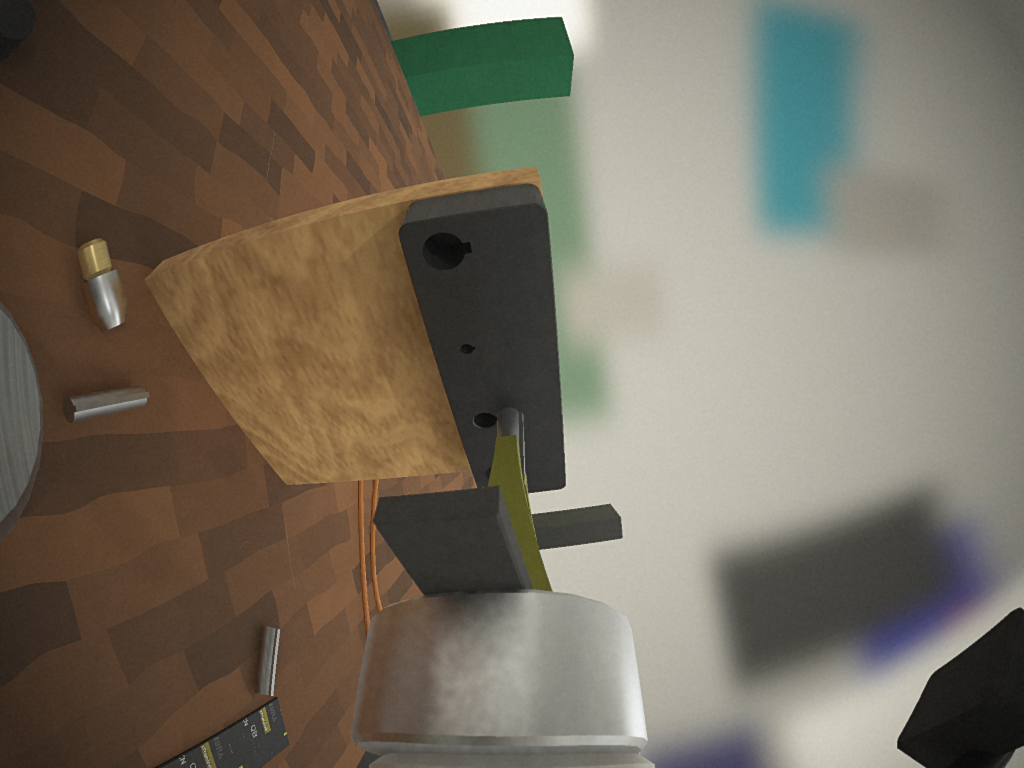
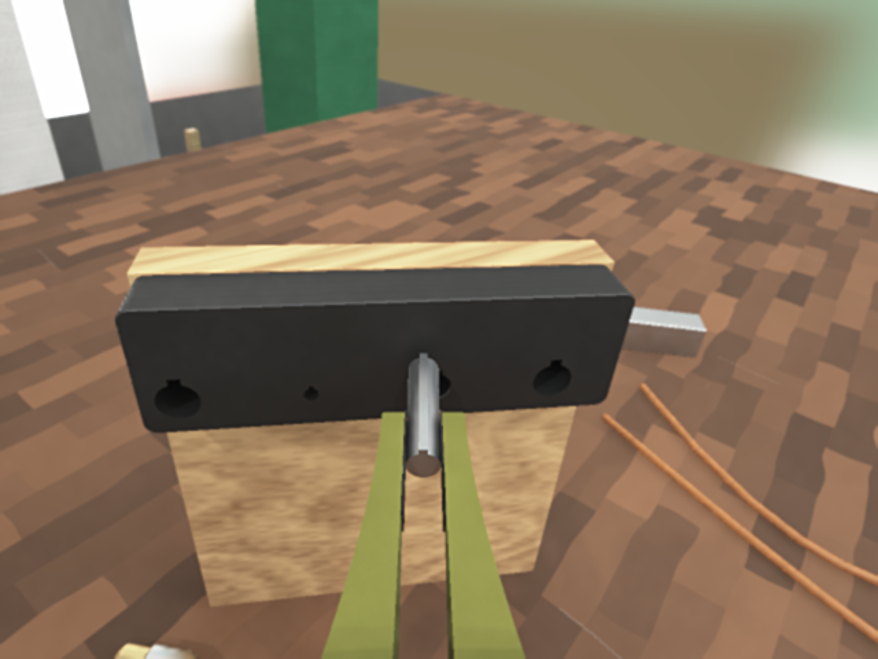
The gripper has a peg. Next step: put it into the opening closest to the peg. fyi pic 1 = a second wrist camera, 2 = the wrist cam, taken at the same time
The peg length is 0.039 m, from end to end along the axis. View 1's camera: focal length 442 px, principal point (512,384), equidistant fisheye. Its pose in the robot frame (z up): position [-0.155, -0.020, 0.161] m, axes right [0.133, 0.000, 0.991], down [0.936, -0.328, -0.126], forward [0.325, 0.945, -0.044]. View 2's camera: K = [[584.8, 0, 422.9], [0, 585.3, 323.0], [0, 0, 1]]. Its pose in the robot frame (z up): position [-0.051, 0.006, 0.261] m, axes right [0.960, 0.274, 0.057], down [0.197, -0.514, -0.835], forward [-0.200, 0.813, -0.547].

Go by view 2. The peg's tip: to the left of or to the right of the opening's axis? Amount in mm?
2 mm left
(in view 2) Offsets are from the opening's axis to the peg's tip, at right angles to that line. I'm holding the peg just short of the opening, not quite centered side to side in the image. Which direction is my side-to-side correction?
Rightward.
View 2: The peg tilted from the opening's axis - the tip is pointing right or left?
right
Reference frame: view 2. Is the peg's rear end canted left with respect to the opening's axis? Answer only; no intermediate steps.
yes
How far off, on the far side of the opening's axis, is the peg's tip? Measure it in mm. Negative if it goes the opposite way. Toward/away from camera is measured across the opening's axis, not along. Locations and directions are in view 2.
-12
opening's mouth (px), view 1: (484,421)
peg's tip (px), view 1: (508,415)
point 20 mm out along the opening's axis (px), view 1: (485,458)
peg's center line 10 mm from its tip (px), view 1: (508,432)
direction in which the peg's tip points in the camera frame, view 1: [0.00, -0.58, 0.82]
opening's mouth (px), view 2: (435,387)
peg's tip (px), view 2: (423,368)
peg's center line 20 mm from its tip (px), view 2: (423,414)
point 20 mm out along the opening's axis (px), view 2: (447,430)
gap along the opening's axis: 4 mm
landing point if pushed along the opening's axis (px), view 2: (421,361)
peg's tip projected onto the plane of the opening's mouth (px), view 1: (508,409)
